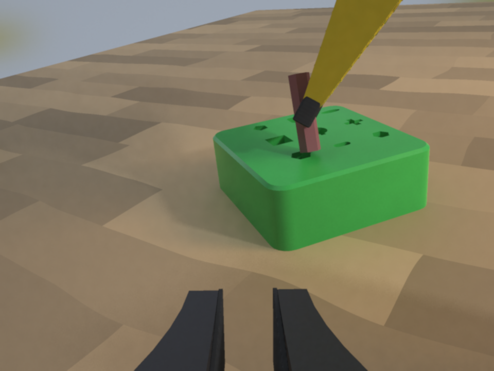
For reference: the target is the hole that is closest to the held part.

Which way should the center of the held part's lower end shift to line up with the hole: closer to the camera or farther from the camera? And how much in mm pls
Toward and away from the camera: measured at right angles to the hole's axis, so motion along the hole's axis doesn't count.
0.9 mm farther
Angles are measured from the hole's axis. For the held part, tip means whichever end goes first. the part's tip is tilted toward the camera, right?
yes
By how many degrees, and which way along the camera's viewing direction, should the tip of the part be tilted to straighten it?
16.3° away from the camera
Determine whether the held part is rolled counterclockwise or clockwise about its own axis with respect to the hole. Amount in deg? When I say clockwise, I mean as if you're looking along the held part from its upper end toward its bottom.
12.2° clockwise
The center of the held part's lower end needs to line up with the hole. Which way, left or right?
left
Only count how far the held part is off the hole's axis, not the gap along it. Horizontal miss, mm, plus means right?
4.4 mm
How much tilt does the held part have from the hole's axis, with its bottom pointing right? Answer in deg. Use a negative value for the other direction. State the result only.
5.4
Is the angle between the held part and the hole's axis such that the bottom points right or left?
right
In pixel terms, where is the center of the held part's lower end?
(310,150)
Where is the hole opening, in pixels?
(301,155)
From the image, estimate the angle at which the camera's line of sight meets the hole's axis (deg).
67.5
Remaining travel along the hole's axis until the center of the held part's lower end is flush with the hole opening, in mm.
2.1 mm
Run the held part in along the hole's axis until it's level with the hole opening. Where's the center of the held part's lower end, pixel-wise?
(310,155)
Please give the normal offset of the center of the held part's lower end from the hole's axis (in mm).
4.5
